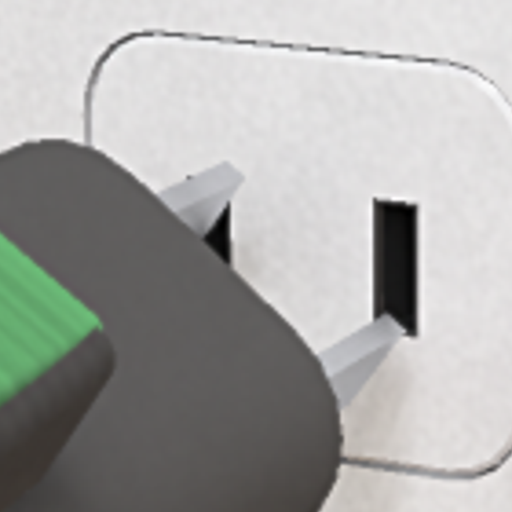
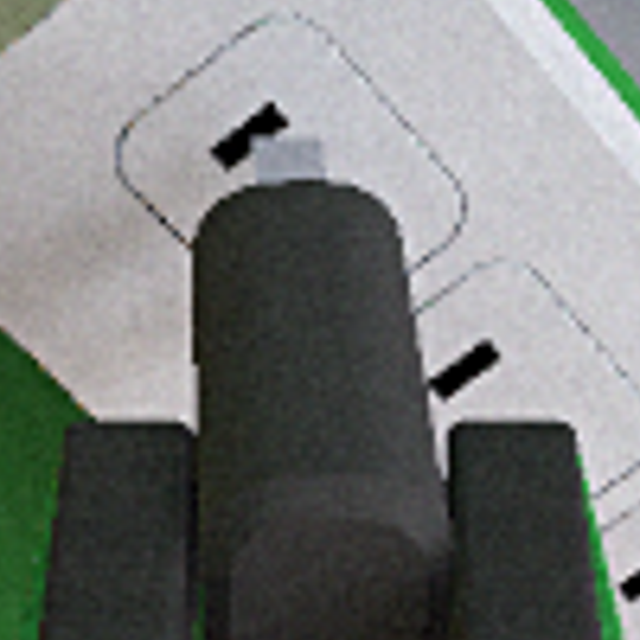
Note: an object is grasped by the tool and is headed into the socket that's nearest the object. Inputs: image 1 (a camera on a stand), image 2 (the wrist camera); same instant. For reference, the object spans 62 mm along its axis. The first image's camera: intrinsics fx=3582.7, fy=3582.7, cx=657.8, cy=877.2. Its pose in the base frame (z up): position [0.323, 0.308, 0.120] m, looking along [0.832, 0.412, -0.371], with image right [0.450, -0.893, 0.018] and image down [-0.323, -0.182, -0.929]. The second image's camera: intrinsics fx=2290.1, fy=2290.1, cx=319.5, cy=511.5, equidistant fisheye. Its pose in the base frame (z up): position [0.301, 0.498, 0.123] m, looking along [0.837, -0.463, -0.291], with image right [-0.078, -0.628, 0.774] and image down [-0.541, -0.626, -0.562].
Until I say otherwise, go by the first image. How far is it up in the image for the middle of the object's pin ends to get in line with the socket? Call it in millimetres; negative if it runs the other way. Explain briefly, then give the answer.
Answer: Leading end at (291, 281), socket at (301, 256)
Gap along the axis ≈ 1.9 mm
Pushed straight in, it lands at (308, 275)
Its miss has a component of 20.8 px down in the image
Scale that way ≈ 17.5 px/mm
Offset = 20.8 / 17.5 = 1.2 mm
=> 1.2
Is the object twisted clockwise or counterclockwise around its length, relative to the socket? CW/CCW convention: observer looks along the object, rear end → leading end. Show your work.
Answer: Across its leading end, its midline runs from (202, 197) to (380, 366)
Matched to the socket, that would run from (184, 269) to (401, 294)
So it's rolled about 39° clockwise
=> clockwise
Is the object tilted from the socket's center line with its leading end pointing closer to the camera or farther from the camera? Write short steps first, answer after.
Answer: Leading end at (291, 281)
10 mm back along its center line: (205, 329)
If it were straight, that would be at (195, 315)
The difference has a component of 4.3 px closer to the camera
At about 14.61 px/mm, that's 4.3 / 14.61 = 0.3 mm
Its rear end leans asin(0.3 / 10) = 2° that way, so its leading end points farther from the camera
=> farther
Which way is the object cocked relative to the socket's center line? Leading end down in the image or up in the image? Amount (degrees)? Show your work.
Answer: Leading end at (291, 281)
10 mm back along its center line: (205, 329)
If it were straight, that would be at (195, 315)
The difference has a component of 16.5 px down in the image
At about 18.34 px/mm, that's 16.5 / 18.34 = 0.9 mm
Its rear end leans asin(0.9 / 10) = 5° that way, so its leading end points up in the image
=> up, 5°
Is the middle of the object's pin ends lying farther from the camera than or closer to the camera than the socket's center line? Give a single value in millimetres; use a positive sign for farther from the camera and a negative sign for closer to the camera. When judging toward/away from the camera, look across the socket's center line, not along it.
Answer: 0.0
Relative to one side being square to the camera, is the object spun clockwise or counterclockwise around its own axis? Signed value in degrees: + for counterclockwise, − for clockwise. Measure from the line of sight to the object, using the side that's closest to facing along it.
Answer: 21
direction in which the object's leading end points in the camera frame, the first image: [0.40, -0.40, 0.83]
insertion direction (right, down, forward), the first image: [0.45, -0.32, 0.83]
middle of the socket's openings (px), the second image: (291, 183)
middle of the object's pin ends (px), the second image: (287, 201)
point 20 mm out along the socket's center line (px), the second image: (307, 278)
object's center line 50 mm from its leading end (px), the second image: (318, 533)
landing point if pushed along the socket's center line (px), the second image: (286, 193)
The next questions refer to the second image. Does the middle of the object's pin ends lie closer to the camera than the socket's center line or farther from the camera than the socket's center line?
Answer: farther
